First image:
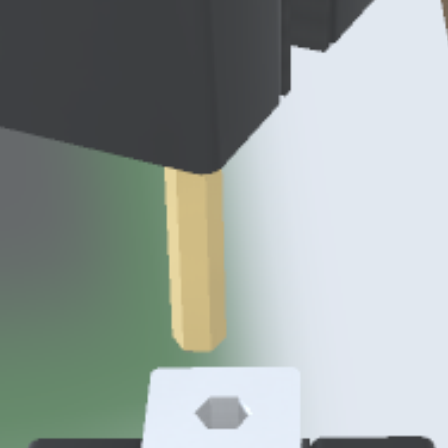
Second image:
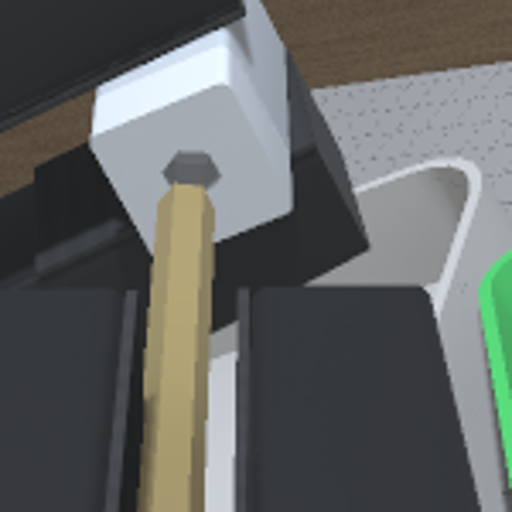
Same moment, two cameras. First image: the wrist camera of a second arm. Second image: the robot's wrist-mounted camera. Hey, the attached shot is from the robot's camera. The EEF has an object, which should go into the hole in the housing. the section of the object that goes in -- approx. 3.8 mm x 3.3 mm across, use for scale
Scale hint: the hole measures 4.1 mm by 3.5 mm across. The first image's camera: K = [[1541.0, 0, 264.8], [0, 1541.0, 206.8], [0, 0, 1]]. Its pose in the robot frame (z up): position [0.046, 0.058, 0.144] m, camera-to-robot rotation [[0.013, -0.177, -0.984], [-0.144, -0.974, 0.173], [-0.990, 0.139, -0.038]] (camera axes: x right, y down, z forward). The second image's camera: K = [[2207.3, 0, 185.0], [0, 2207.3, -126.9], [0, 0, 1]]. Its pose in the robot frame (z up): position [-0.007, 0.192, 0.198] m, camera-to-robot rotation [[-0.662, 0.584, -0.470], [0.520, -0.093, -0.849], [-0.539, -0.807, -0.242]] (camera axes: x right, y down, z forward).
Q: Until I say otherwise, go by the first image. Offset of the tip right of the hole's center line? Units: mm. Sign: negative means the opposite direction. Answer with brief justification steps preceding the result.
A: Tip at (199, 338), hole at (223, 412)
Gap along the axis ≈ 6.3 mm
Pushed straight in, it lands at (203, 409)
Its miss has a component of 19.6 px left
Scale that way ≈ 13.93 px/mm
Offset = 19.6 / 13.93 = 1.4 mm
Answer: -1.4
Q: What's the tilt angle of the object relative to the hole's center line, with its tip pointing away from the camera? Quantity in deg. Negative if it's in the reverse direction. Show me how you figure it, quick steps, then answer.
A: Tip at (199, 338)
10 mm back along its center line: (195, 219)
If it were straight, that would be at (192, 218)
The difference has a component of 1.8 px toward the camera
At about 8.08 px/mm, that's 1.8 / 8.08 = 0.2 mm
Its back end leans asin(0.2 / 10) = 1° that way, so its tip points away from the camera
Answer: 1
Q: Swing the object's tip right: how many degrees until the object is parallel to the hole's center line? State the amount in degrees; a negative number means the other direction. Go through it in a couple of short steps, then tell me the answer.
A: Tip at (199, 338)
10 mm back along its center line: (195, 219)
If it were straight, that would be at (192, 218)
The difference has a component of 2.1 px right
At about 15.1 px/mm, that's 2.1 / 15.1 = 0.1 mm
Its back end leans asin(0.1 / 10) = 1° that way, so its tip points left
Answer: 1
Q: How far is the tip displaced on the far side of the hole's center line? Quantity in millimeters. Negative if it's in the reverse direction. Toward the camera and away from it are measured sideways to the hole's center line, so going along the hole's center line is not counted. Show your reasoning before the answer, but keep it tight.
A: The first image: tip at (199, 338), hole at (223, 412)
The second image: tip at (186, 204), hole at (191, 174)
Let g be the gap along the axis, d the offset away from the first image's camera, and s the offset to the right in the first image
s ≈ -1.4 mm
In the first image it looks 5.2 mm out along the axis: 0.77 g + 0.64 d + 0.01 s = 5.2
In the second image it looks 1.9 mm out along the axis: 0.51 g - 0.45 d + 0.73 s = 1.9
Solving: g = 6.3 mm, d = 0.6 mm
Answer: 0.6
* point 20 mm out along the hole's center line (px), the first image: (212, 173)
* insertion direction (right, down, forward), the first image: [0.02, 0.85, 0.53]
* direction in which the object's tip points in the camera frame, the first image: [0.01, 0.84, 0.55]
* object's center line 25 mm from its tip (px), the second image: (172, 452)
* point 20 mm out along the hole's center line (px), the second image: (186, 346)
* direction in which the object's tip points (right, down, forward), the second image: [0.03, -0.41, 0.91]
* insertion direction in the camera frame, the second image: [0.02, -0.39, 0.92]
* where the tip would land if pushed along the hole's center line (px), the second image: (188, 155)
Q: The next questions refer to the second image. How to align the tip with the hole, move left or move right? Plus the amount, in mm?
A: right, 0.3 mm
